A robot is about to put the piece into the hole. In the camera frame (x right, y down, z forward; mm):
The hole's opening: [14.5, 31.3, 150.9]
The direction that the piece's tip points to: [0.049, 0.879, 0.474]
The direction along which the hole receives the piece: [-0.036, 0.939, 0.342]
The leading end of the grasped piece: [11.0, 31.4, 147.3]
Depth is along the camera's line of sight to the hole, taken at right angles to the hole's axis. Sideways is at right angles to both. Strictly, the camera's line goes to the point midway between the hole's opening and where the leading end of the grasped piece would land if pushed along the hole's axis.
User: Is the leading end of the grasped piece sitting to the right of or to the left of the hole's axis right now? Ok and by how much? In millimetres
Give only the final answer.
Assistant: 3.2 mm left

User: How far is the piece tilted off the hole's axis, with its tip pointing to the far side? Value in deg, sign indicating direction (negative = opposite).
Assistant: +9

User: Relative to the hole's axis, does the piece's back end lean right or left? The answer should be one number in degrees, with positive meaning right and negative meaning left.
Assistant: -4

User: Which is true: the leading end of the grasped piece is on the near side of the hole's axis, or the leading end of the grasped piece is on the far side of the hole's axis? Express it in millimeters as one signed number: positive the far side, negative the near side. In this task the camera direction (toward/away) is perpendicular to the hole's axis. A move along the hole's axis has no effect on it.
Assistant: -3.8
